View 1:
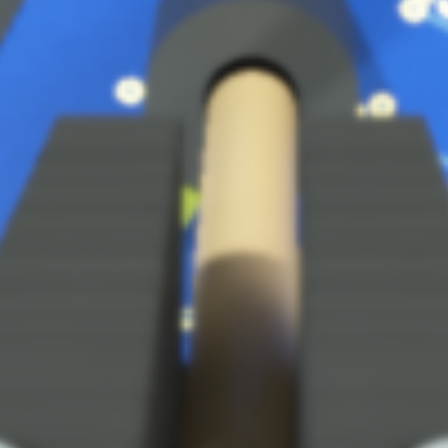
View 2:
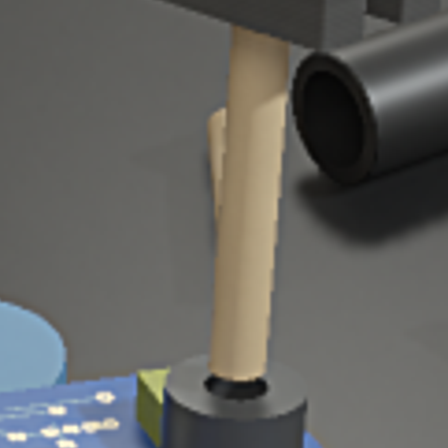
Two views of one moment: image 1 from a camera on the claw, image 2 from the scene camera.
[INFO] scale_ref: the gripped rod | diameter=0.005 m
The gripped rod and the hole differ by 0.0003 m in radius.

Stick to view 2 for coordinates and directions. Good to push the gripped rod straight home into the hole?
Yes. It's lined up and straight, so guide it straight in.
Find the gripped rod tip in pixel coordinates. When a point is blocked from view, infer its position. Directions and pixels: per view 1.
[251, 113]
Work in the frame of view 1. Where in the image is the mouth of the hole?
[251, 102]
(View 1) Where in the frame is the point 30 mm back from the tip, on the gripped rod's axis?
[242, 340]
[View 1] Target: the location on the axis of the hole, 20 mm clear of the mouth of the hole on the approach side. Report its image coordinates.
[247, 238]
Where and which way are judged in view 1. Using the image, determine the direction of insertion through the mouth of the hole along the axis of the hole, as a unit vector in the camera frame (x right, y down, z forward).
[0.00, -0.21, 0.98]
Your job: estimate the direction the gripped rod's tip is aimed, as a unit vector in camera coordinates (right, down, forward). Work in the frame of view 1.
[0.00, -0.21, 0.98]
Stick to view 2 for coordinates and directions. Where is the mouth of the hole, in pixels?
[236, 385]
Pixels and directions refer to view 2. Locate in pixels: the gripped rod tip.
[236, 367]
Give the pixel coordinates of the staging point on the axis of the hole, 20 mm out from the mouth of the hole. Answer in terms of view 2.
[251, 170]
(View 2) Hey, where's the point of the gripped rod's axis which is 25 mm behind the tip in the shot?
[256, 95]
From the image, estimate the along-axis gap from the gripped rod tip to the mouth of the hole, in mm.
1.7 mm
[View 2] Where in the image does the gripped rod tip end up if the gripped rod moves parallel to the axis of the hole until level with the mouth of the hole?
[235, 385]
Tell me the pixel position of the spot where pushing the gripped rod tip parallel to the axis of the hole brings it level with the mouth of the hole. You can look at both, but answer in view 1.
[252, 103]
